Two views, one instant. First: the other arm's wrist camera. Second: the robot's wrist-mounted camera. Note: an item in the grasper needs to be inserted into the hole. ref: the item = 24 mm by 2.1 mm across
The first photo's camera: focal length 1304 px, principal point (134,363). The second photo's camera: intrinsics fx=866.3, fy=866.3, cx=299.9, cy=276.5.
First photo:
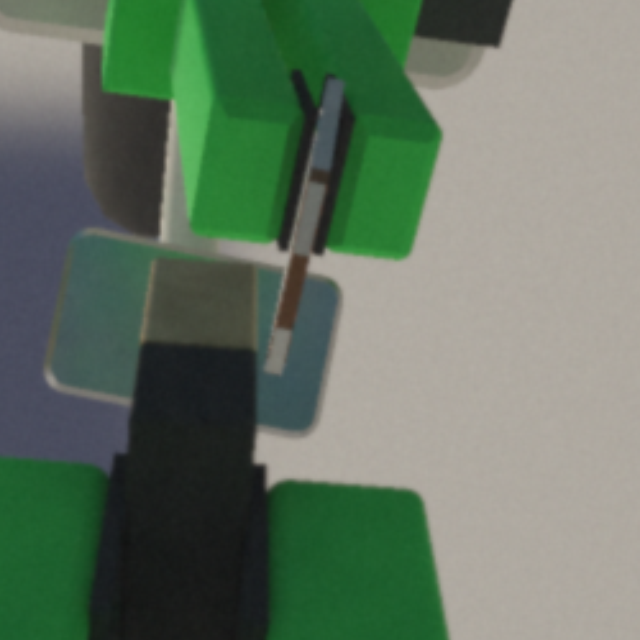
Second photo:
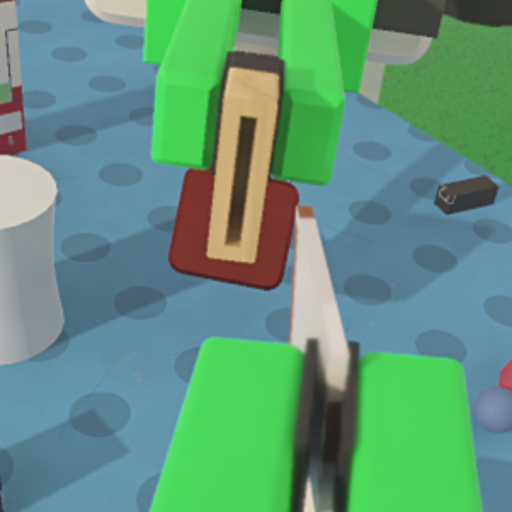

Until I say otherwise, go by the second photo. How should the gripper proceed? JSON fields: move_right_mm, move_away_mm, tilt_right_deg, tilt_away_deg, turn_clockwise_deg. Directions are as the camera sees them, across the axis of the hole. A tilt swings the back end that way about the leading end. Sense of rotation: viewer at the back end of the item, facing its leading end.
{"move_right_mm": -9.9, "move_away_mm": 0.4, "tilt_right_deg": -6, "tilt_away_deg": -2, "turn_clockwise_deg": 6}
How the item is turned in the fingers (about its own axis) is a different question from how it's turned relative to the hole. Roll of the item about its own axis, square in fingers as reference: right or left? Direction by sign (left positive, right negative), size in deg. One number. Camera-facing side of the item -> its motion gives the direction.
0
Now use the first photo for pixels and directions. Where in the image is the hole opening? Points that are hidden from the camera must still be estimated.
(193,416)
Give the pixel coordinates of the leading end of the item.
(294,282)
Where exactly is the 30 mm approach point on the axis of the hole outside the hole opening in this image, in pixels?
(204,265)
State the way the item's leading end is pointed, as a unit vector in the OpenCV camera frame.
[-0.19, 0.51, -0.84]
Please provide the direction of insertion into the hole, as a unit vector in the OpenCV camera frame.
[-0.08, 0.51, -0.86]
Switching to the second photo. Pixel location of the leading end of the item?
(299,279)
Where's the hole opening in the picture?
(240,184)
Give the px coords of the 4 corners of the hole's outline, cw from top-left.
(240,115), (257,117), (240,247), (224,245)
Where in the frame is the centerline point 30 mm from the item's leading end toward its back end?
(328,428)
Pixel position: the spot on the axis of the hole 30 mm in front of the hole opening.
(229,278)
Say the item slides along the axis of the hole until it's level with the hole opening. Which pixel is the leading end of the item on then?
(298,185)
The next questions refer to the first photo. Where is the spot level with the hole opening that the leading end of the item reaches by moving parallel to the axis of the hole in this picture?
(303,435)
